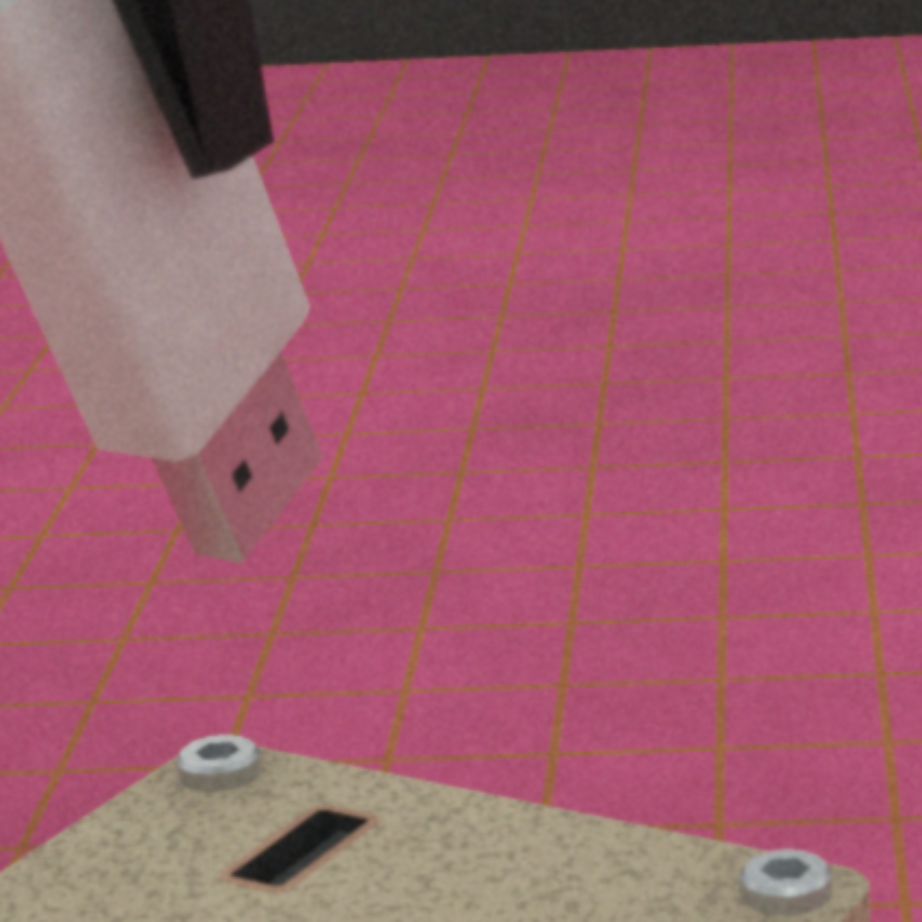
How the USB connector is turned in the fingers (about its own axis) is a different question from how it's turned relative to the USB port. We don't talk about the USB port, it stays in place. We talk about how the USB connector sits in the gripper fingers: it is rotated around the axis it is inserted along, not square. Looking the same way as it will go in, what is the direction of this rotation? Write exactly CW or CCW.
CW
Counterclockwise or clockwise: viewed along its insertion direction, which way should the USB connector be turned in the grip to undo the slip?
It should be turned counterclockwise in the grip.
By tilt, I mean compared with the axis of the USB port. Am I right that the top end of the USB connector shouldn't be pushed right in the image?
No
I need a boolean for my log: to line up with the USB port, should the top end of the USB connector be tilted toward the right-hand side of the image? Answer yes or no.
yes
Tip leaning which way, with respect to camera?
Away from the camera.
